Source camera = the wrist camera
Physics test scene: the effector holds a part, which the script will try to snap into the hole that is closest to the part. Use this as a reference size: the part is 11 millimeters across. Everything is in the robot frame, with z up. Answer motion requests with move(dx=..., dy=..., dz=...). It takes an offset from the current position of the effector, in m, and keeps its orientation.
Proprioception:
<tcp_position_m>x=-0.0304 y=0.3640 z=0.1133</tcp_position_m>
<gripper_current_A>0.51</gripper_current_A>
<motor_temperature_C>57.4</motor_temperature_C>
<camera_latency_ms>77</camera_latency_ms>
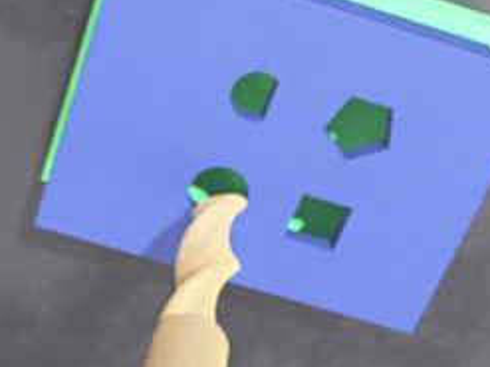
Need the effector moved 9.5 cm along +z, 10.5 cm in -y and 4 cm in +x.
move(dx=0.0400, dy=-0.1050, dz=0.0950)
